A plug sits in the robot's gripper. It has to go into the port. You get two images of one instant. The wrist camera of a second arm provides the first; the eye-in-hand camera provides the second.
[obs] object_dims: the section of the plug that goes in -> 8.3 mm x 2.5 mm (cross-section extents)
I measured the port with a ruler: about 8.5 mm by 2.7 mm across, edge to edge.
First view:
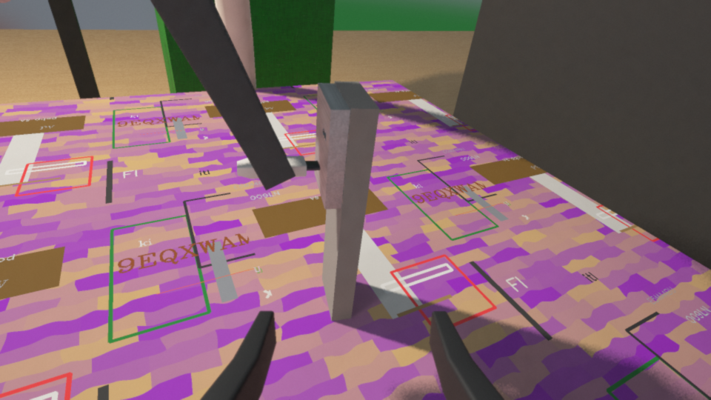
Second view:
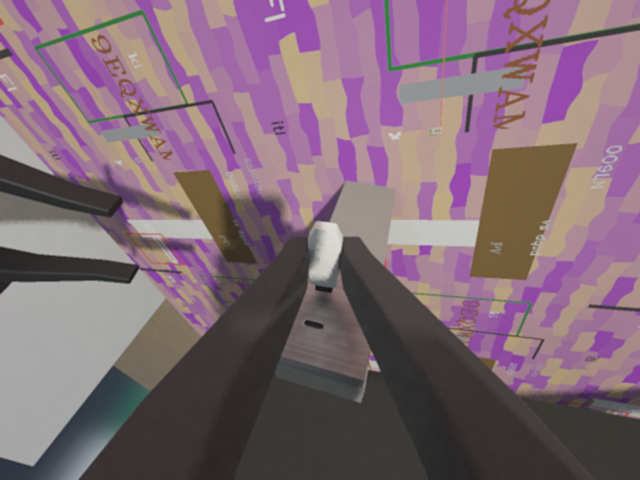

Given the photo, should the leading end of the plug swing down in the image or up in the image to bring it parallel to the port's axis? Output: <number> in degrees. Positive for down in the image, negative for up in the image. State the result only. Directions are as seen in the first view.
0

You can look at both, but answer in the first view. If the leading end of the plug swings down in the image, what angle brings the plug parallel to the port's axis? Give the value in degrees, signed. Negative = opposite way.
0

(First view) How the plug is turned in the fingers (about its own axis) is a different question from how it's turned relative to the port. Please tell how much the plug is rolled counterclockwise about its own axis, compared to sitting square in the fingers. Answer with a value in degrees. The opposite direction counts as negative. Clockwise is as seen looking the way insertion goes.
-11

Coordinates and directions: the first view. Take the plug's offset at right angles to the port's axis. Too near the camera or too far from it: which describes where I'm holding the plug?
Too far from it.

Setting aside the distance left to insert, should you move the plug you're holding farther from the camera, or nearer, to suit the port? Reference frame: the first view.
Nearer

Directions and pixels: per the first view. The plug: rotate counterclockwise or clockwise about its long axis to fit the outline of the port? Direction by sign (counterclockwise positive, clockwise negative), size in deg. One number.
-5

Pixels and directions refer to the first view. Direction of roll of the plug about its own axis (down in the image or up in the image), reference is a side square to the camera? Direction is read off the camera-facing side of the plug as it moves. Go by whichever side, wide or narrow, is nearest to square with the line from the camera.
Down

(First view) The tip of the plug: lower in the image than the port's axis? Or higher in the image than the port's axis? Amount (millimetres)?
Lower, 15.0 mm

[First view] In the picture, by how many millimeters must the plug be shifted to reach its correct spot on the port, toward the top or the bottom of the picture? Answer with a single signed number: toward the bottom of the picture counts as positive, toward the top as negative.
-15.0 mm

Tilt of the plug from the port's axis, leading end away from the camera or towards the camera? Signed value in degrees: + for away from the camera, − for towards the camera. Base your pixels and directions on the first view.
0

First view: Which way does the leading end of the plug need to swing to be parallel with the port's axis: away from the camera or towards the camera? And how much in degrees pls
0°
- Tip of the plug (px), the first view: (318, 165)
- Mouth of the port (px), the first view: (324, 134)
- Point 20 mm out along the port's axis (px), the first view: (281, 134)
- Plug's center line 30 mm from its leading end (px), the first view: (256, 167)
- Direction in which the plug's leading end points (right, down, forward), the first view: [0.97, -0.06, 0.25]
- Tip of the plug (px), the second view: (323, 290)
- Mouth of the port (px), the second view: (313, 324)
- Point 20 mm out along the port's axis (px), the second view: (313, 297)
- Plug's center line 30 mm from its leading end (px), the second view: (325, 243)
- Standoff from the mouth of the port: 2.0 mm
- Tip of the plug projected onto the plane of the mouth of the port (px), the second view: (323, 292)
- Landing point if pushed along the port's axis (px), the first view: (322, 165)
